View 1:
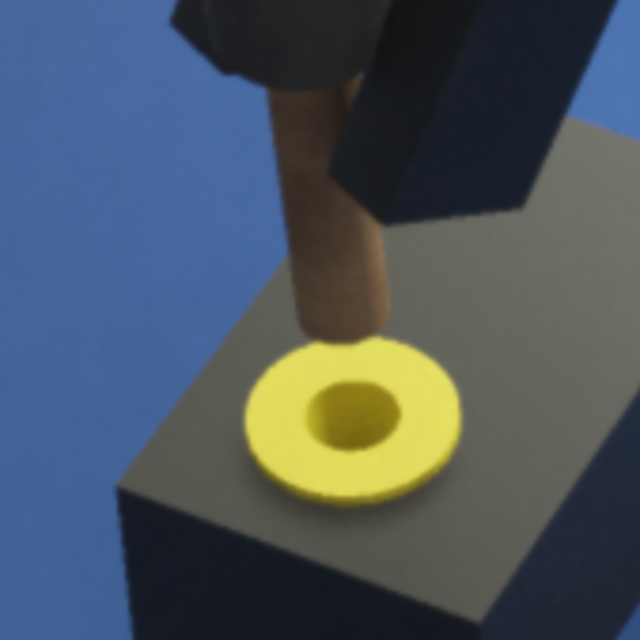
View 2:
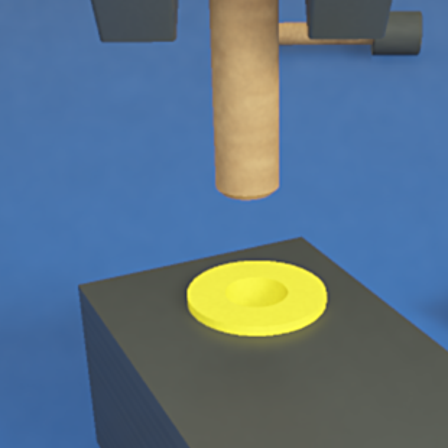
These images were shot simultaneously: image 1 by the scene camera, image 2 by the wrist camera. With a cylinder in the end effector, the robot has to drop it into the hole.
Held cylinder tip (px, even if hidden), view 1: [344, 317]
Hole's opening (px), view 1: [352, 415]
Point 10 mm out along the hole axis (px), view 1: [347, 350]
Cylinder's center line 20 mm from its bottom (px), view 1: [327, 186]
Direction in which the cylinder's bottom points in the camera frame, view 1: [0.05, 0.69, 0.72]
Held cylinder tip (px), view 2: [247, 191]
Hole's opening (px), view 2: [256, 291]
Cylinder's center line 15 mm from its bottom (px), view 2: [245, 91]
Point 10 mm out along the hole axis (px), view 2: [256, 235]
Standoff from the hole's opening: 16.8 mm
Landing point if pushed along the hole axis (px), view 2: [248, 289]
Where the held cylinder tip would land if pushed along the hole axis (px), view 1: [352, 427]

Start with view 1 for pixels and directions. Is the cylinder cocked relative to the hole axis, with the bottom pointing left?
No

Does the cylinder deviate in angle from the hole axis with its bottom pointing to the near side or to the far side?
Far side

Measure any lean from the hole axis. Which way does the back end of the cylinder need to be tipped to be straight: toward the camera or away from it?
The back end needs to be tipped away from the camera.

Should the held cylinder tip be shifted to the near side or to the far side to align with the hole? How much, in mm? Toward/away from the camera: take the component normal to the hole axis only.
1.7 mm to the far side

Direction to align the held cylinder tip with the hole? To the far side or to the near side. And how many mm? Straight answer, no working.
1.7 mm to the far side

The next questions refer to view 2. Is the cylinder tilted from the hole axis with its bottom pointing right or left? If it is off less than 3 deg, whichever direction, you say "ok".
ok
